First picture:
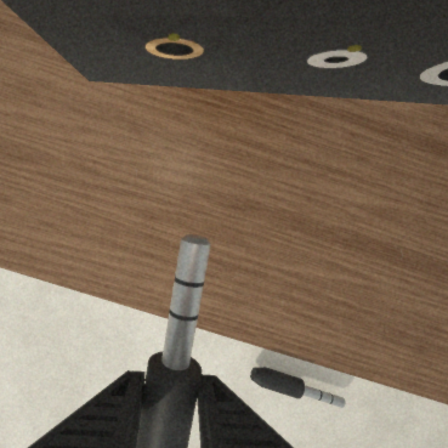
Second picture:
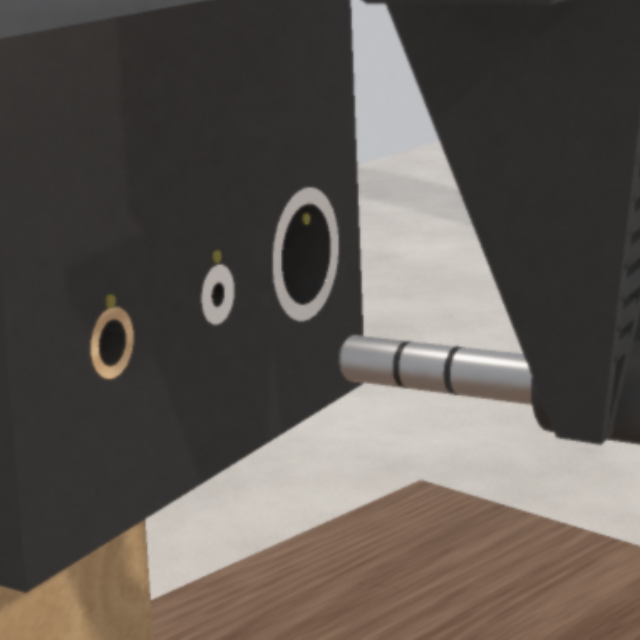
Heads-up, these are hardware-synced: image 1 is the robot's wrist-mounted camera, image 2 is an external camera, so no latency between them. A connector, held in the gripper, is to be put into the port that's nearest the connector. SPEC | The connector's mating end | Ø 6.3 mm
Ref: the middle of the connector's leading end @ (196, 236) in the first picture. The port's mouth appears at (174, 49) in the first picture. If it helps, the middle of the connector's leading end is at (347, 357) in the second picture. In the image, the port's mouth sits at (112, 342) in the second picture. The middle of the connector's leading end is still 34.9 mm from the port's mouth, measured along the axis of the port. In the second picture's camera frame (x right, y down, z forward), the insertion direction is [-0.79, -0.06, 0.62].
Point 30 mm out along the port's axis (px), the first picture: (163, 210)
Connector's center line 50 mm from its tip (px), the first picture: (162, 440)
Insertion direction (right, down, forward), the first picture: [0.07, -0.97, -0.23]
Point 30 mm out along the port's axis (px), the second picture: (290, 368)
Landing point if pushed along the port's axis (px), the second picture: (140, 329)
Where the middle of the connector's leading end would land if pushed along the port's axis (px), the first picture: (214, 51)
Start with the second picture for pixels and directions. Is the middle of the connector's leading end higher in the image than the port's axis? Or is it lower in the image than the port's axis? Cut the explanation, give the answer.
Higher
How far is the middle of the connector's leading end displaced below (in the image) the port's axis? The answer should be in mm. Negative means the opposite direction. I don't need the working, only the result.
-2.6
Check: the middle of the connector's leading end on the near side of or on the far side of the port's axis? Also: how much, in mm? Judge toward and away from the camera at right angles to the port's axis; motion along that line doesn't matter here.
Far side, 6.8 mm
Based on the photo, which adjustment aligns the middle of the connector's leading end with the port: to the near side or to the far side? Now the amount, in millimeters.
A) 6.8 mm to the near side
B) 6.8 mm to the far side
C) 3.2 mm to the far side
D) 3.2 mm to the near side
A
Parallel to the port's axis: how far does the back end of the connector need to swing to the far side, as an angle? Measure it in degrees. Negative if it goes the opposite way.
4.8
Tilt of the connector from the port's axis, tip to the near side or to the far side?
Far side
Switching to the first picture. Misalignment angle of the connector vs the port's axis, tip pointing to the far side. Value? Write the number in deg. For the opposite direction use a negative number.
2.4
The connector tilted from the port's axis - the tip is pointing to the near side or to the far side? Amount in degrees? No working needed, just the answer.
Far side, 2.4 degrees
